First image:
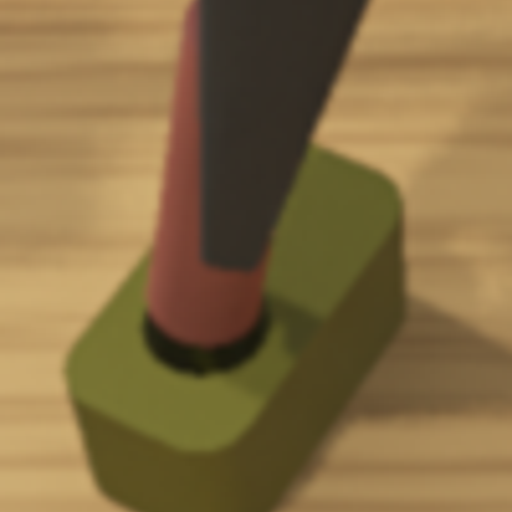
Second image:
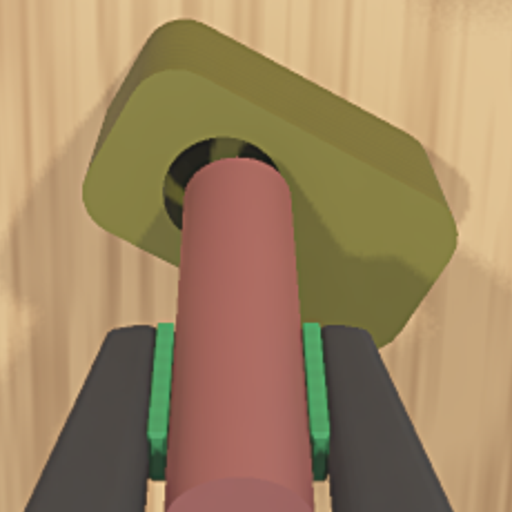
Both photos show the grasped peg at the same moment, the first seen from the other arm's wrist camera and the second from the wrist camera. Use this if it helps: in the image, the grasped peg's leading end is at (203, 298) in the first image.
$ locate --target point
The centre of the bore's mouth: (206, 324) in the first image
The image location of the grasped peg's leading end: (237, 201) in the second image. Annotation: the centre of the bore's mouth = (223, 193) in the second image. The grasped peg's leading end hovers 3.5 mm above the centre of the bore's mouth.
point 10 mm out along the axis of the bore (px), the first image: (199, 284)
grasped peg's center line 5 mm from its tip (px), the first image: (206, 278)
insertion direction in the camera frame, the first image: [0.06, 0.53, 0.85]
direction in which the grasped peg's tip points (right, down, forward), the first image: [-0.15, 0.52, 0.84]
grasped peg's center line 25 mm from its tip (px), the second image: (238, 313)
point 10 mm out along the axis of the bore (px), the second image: (222, 221)
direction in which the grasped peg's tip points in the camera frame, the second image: [0.00, -0.46, 0.89]
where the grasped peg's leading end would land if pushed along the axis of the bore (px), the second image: (237, 191)
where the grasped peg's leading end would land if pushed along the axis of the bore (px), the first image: (205, 312)
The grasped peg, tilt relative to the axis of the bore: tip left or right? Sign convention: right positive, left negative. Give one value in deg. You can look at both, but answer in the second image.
0
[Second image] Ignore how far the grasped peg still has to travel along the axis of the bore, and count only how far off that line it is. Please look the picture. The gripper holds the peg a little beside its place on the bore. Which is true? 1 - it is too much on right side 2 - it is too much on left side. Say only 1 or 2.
1
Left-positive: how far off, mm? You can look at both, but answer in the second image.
-2.3 mm
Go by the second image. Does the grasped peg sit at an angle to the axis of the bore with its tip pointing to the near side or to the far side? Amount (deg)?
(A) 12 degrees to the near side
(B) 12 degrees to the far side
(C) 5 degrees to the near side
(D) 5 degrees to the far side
A
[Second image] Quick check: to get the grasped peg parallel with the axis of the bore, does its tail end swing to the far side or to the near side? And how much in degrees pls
12 degrees to the near side
